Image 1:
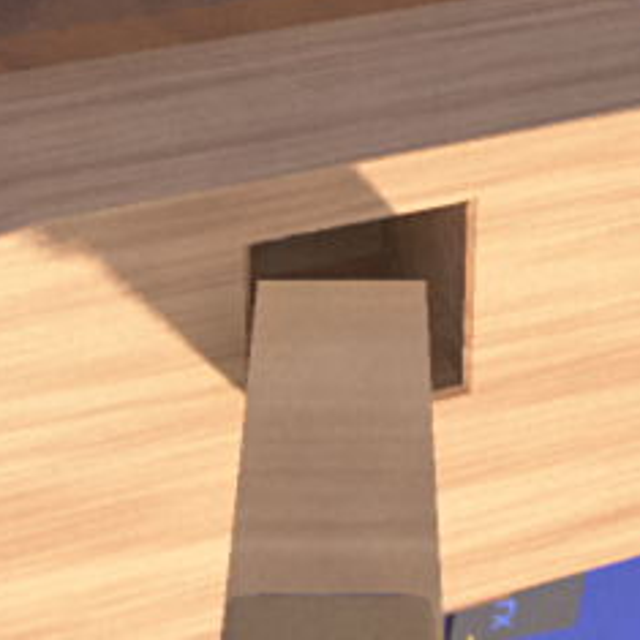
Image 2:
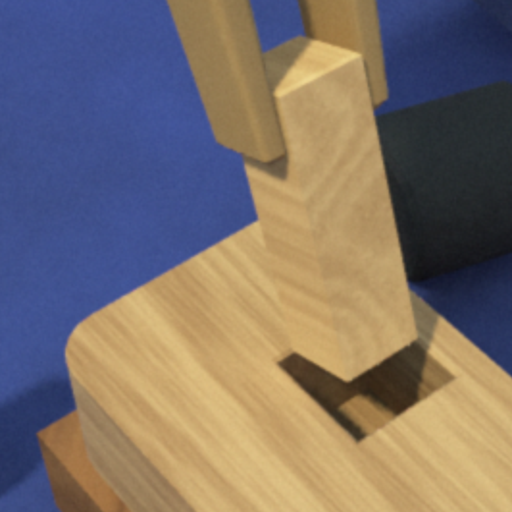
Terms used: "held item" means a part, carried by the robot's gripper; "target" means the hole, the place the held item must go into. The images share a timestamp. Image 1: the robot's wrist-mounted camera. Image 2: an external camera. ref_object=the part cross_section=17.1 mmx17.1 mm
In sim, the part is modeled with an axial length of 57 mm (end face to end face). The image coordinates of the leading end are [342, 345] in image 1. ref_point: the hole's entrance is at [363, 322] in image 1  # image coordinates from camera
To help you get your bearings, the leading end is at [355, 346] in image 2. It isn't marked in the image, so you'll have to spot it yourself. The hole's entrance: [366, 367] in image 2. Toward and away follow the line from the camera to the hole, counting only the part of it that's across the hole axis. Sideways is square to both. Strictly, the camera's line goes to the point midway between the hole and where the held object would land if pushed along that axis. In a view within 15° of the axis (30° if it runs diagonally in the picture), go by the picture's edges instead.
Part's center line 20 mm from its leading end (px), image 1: [339, 481]
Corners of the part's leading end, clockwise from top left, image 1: [264, 281], [419, 281], [417, 407], [267, 407]
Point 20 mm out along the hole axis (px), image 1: [433, 446]
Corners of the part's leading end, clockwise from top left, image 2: [297, 352], [361, 313], [413, 341], [348, 382]
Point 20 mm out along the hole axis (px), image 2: [369, 295]
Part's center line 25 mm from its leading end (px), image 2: [328, 232]
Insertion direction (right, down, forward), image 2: [0.01, 0.61, 0.79]
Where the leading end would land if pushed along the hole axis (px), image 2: [354, 356]
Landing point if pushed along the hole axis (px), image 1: [333, 328]
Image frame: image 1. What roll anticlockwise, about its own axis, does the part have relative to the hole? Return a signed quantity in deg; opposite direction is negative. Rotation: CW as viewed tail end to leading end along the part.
0
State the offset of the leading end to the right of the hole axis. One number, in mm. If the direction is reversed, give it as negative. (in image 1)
-3
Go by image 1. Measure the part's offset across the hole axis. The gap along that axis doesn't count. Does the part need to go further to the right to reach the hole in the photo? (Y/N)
Y
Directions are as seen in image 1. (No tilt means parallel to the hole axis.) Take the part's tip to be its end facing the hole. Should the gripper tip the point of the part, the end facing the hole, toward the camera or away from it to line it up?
Toward the camera
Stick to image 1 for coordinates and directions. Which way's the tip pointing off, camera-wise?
Away from the camera.
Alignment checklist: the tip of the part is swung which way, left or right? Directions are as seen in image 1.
right
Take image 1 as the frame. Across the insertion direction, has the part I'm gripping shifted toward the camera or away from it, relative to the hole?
It has shifted toward the camera.
